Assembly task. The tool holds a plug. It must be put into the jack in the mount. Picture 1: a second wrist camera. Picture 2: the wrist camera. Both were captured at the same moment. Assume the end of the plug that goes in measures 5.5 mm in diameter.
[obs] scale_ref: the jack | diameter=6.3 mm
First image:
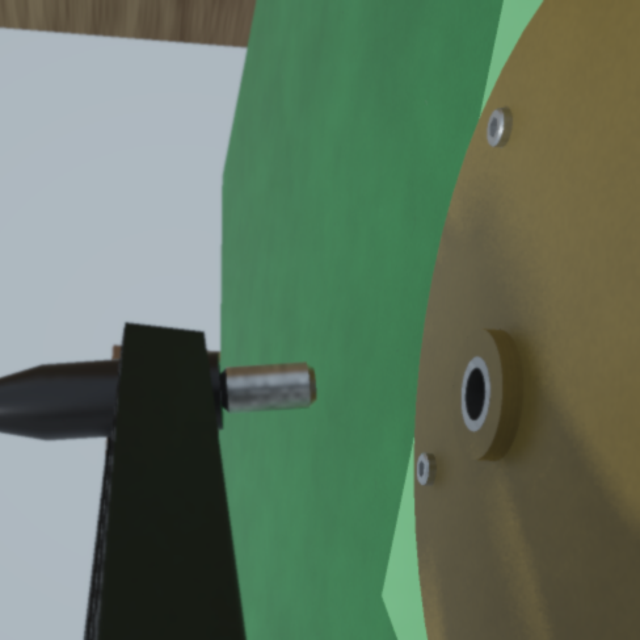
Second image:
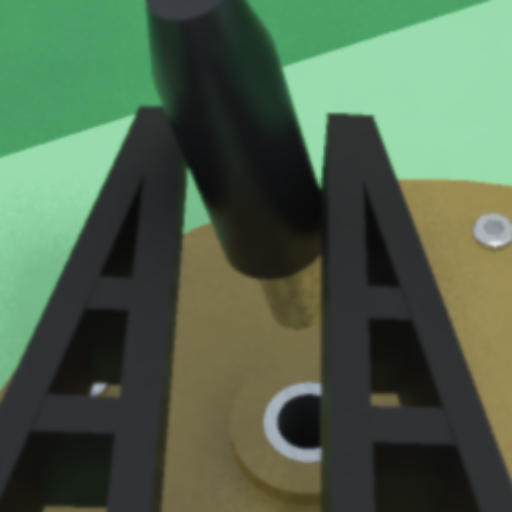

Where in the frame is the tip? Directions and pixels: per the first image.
(314, 384)

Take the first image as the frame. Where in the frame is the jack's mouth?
(475, 394)

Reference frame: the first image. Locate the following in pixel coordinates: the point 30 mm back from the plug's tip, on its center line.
(62, 401)

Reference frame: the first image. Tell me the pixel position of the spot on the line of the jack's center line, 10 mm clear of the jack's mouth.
(391, 388)

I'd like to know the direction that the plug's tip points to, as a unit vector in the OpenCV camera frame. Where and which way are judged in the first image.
[0.99, -0.07, -0.07]

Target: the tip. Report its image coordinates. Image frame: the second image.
(302, 308)

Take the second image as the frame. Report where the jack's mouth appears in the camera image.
(308, 421)

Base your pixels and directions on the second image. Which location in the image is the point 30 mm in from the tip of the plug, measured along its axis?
(219, 78)

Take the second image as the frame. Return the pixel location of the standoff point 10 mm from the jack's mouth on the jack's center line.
(306, 366)

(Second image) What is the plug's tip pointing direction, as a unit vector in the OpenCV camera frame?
[0.21, 0.66, 0.72]

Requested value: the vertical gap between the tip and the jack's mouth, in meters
0.0191 m

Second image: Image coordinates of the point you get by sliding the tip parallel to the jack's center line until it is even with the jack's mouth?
(306, 420)

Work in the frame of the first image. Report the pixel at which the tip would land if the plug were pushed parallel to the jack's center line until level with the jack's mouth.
(474, 394)

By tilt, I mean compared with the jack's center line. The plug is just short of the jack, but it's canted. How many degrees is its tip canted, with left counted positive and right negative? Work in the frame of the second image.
-10°

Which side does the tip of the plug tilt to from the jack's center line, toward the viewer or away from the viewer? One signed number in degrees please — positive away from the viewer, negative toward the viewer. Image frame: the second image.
0

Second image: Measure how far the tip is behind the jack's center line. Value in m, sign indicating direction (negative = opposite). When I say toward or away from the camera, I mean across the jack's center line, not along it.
0.0001

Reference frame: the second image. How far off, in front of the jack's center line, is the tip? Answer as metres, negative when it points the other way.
-0.0001
